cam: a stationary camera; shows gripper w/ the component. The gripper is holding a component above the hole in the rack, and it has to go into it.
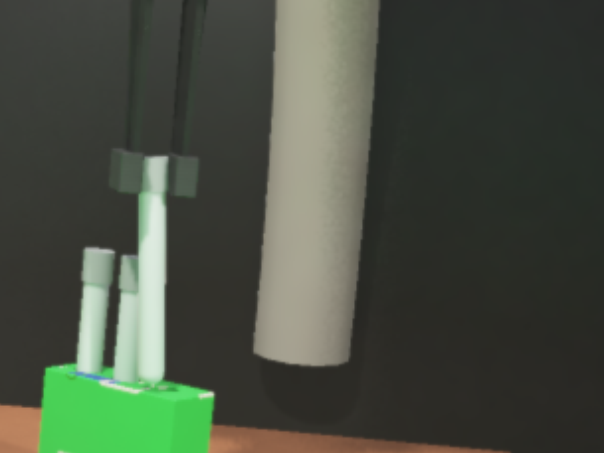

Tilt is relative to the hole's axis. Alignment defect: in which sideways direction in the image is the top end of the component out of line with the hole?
Left

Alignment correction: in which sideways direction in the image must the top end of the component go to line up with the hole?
Right

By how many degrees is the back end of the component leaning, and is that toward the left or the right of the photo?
5°, toward the left.

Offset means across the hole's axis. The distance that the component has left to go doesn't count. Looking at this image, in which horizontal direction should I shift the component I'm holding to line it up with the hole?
To the right.
